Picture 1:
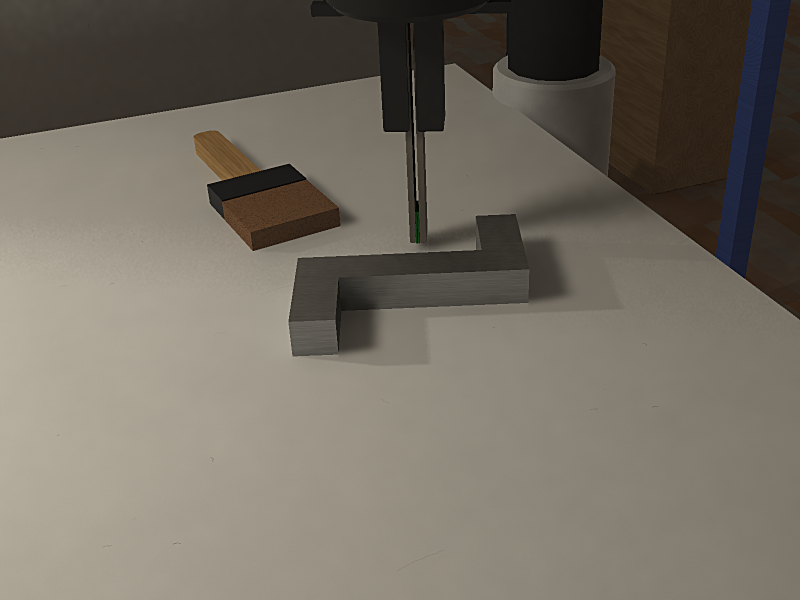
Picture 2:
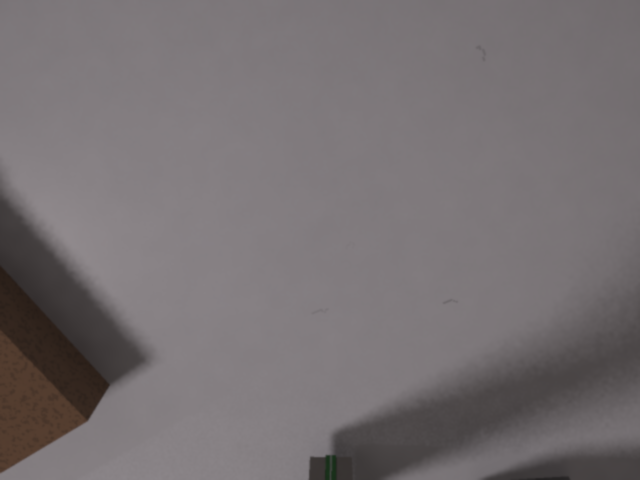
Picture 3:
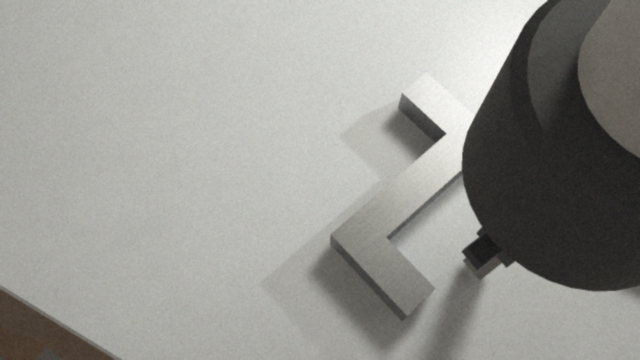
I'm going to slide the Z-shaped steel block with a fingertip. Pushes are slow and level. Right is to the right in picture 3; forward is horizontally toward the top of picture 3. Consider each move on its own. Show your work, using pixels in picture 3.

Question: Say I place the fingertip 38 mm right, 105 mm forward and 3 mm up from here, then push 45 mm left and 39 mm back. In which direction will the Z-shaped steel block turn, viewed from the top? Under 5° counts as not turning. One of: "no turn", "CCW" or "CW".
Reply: Center of mass: [414, 189]
Path: [520, 103] to [455, 157]
Looking along the push, its line passes 1 mm left of the center of mass.
That leaves almost no lever to turn it.
Answer: no turn

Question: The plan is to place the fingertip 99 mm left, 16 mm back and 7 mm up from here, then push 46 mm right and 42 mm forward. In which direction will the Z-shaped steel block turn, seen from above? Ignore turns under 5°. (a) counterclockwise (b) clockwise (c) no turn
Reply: Center of mass: [414, 189]
Path: [301, 291] to [382, 218]
The line of the push goes through the center of mass.
That leaves almost no lever to turn it.
Answer: c

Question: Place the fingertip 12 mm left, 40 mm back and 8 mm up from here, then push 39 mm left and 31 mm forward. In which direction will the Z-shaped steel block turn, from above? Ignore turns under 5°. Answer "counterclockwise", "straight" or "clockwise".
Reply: Center of mass: [414, 189]
Path: [465, 337] to [389, 280]
Looking along the push, its line passes 54 mm left of the center of mass.
Pushing on the left turns it clockwise.
Answer: clockwise
